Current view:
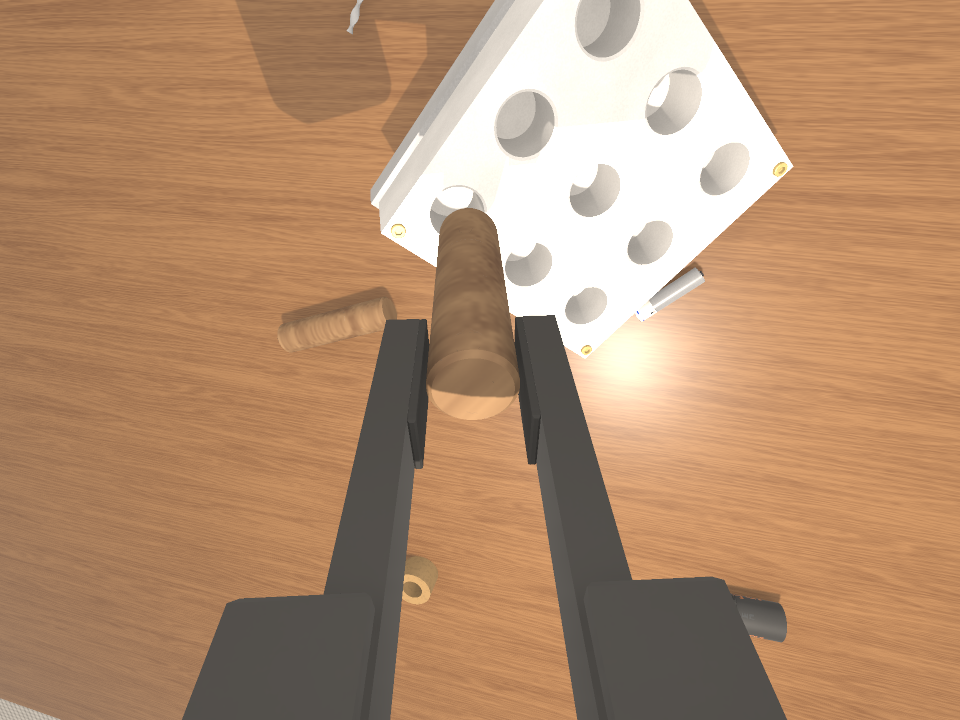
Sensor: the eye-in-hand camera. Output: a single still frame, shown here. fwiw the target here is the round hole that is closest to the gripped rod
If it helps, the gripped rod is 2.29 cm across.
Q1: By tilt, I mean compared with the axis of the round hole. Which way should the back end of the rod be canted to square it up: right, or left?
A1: It should be canted right.
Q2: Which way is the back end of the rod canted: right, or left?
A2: It's canted left.
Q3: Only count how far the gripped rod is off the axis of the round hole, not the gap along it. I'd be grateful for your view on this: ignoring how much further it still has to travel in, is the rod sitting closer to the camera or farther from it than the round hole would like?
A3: closer
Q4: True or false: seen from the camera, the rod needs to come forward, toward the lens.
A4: False
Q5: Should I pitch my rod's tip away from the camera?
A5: No.
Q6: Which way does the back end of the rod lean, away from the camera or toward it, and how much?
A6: Toward the camera, 5 degrees.
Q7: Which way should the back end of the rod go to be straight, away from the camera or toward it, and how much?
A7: Away from the camera, 5 degrees.
